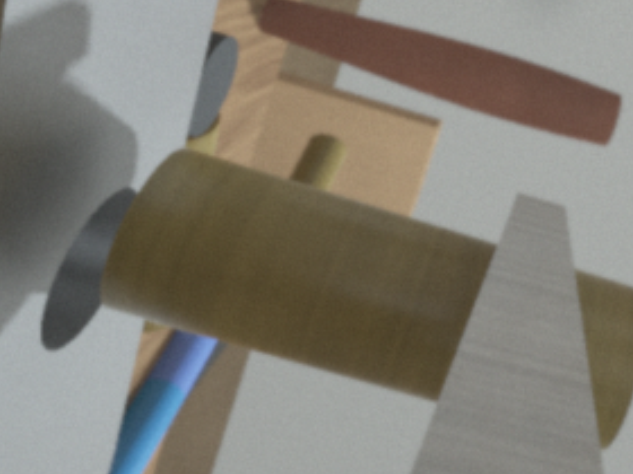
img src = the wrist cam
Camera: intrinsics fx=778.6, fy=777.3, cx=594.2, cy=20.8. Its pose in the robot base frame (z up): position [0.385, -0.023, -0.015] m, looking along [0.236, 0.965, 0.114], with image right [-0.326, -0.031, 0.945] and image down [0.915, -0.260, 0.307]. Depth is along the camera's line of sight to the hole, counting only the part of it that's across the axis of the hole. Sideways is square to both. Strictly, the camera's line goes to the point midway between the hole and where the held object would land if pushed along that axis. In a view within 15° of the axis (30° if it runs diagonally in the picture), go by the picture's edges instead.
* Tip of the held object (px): [151, 225]
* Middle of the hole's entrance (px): [94, 266]
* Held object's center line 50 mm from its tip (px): [530, 339]
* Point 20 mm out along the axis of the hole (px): [248, 307]
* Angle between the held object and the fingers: 88.7°
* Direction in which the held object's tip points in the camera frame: [-0.94, -0.33, -0.11]
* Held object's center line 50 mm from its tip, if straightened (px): [532, 330]
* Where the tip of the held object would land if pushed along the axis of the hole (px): [97, 211]

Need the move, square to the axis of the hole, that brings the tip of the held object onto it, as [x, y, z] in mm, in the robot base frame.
[9.6, 2.1, 0.0]

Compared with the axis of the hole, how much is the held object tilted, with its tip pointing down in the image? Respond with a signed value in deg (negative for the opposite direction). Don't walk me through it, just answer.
-1.2

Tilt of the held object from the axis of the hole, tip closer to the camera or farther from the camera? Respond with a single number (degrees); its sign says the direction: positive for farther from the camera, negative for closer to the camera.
0.0

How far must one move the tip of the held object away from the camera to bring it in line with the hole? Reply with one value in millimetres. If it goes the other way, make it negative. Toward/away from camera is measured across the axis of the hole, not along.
8

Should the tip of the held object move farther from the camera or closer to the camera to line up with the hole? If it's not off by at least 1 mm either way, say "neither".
Farther

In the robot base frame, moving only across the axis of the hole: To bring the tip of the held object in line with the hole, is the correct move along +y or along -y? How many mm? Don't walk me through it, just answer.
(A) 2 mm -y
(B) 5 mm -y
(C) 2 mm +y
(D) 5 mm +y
C

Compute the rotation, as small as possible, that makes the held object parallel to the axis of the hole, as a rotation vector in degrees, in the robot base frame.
[-1, -1, 0]

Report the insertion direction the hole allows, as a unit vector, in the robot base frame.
[0.00, 0.00, -1.00]

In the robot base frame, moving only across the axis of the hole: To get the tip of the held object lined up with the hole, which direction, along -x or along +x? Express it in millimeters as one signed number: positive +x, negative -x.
10
